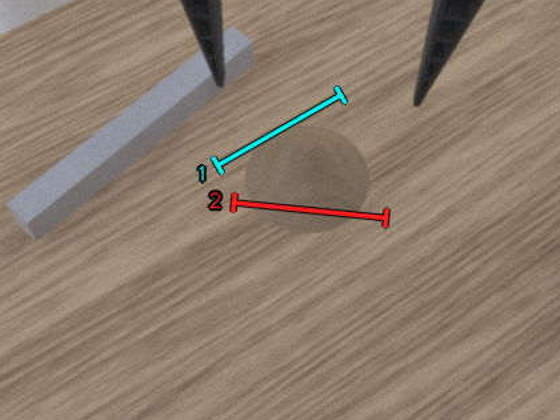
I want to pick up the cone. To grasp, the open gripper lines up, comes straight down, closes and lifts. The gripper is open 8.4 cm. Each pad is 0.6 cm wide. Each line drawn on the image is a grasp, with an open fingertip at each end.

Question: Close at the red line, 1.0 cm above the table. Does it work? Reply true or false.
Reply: false
